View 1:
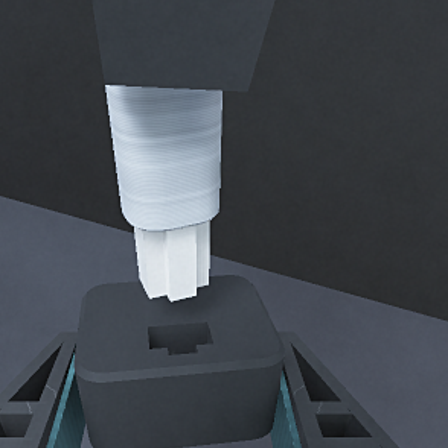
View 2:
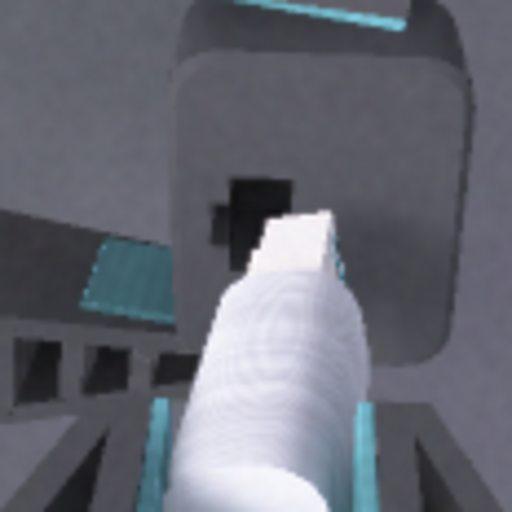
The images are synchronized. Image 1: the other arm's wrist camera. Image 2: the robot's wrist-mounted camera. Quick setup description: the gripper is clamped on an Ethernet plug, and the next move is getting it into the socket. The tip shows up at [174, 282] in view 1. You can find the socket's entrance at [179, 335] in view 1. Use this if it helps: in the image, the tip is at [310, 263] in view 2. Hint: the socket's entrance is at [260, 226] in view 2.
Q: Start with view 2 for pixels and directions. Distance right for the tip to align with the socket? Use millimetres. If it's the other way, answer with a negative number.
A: -5.6
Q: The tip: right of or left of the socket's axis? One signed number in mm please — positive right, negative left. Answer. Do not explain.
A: 5.6
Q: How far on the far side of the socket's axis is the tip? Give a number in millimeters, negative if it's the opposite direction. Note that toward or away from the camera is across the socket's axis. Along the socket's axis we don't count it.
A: -0.4
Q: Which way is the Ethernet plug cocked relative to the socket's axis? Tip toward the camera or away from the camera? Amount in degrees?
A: Away, 1 degree
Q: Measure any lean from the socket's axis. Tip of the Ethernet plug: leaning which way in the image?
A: Right
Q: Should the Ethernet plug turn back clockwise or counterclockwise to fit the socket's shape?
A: clockwise
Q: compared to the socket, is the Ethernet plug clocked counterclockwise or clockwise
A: counterclockwise
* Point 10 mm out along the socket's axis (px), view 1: [178, 290]
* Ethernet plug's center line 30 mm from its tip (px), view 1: [165, 115]
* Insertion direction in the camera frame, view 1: [0.01, 0.81, 0.59]
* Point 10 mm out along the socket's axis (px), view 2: [256, 272]
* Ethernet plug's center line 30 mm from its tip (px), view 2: [275, 430]
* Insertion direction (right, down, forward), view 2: [-0.02, -0.57, 0.82]
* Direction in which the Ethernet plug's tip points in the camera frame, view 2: [0.08, -0.55, 0.83]
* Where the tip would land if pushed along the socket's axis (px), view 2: [310, 225]
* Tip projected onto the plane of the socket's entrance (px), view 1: [175, 318]
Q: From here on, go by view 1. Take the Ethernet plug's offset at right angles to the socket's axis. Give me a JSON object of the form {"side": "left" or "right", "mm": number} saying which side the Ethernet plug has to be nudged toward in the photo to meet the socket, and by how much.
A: {"side": "right", "mm": 0.8}
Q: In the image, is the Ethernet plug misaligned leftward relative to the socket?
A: Yes
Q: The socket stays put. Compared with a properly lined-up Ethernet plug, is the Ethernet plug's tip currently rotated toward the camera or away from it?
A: The tip is rotated 6° away from the camera.
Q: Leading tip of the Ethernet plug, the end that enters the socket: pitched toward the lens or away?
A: Away
